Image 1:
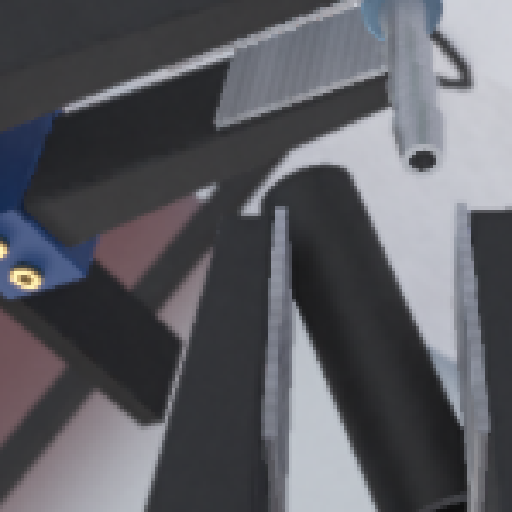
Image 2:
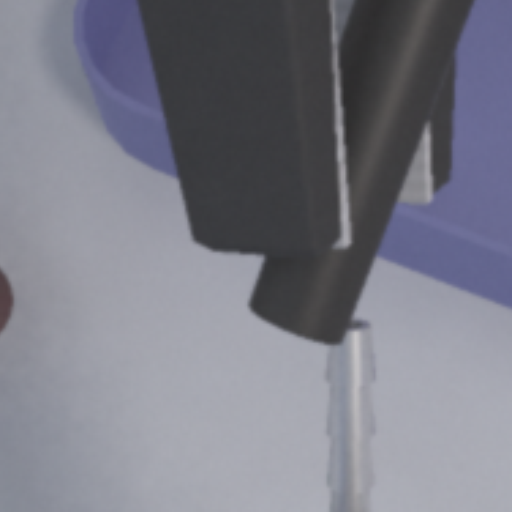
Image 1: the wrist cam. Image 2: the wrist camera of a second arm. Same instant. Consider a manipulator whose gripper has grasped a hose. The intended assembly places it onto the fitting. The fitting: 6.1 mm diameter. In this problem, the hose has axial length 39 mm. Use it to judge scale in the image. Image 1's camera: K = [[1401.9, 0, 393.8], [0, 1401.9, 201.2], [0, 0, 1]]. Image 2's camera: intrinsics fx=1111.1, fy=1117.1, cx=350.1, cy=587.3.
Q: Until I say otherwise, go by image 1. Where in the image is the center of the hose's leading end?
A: (305, 192)
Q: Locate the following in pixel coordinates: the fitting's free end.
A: (422, 160)
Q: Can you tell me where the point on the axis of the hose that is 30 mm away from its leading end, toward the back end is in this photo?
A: (405, 435)
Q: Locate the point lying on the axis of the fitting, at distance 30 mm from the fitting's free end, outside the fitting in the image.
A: (451, 369)
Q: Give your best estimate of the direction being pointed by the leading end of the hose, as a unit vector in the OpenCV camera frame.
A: [-0.36, -0.80, 0.48]
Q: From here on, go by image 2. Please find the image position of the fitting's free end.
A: (350, 324)
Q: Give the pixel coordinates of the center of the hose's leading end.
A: (294, 325)
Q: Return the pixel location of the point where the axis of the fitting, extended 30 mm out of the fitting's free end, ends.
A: (350, 39)
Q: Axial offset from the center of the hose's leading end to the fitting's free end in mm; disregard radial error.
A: 3.5 mm
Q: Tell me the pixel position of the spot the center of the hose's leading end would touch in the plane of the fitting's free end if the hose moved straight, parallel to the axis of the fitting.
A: (295, 357)
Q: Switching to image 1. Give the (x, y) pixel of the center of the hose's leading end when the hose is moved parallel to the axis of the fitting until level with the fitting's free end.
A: (304, 170)
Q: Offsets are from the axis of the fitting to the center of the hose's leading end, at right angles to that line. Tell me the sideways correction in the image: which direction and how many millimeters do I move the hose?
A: Right, 13.1 mm
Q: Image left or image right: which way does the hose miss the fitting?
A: Image left
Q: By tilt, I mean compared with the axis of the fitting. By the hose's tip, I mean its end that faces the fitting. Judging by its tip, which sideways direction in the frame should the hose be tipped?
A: Right
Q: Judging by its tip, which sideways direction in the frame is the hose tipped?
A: Left
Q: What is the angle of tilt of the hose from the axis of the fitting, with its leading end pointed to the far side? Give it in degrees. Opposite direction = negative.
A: -16
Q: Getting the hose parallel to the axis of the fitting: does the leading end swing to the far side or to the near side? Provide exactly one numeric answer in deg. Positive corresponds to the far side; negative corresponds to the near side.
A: 16
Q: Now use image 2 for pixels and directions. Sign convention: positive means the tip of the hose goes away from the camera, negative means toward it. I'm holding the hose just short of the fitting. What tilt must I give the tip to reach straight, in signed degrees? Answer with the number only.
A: 7
